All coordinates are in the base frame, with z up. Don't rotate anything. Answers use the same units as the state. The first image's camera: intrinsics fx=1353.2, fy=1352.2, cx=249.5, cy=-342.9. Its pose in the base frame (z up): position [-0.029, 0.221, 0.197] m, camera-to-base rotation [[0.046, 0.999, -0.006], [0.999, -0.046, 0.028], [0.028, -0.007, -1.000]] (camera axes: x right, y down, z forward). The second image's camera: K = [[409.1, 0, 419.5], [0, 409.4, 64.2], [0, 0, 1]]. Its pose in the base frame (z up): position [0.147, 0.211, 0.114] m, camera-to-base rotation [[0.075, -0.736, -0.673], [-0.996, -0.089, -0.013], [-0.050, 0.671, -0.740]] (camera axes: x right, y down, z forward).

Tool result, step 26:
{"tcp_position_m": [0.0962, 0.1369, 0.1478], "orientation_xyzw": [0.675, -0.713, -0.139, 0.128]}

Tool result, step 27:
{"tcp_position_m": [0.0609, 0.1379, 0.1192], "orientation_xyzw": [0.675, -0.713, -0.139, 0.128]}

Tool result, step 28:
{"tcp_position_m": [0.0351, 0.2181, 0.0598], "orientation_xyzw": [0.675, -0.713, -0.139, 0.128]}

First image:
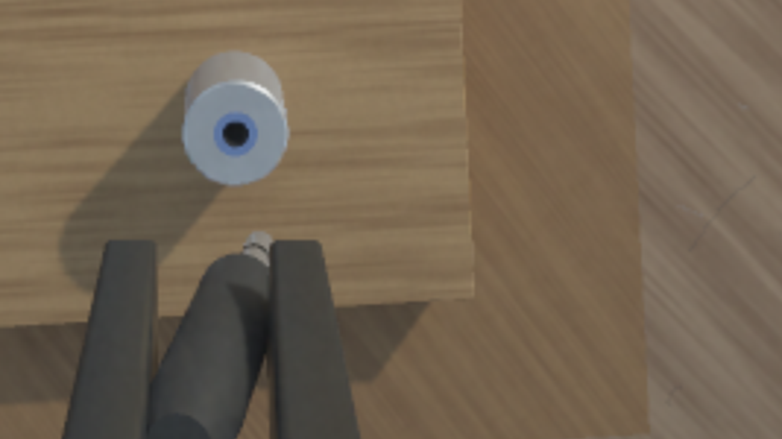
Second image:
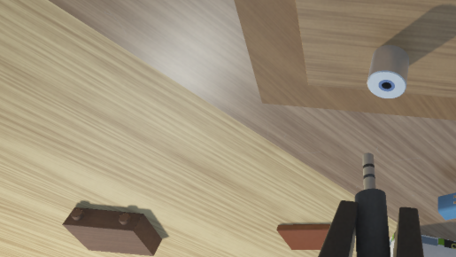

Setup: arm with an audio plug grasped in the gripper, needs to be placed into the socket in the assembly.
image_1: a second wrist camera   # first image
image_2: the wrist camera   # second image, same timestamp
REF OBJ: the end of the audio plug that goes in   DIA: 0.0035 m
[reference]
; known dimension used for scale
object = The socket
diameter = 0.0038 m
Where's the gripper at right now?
[0.0351, 0.2181, 0.0598]
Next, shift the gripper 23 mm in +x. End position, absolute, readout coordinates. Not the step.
[0.0581, 0.2181, 0.0598]
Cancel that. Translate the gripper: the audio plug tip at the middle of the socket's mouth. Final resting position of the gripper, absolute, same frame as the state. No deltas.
[0.0333, 0.2158, 0.0271]
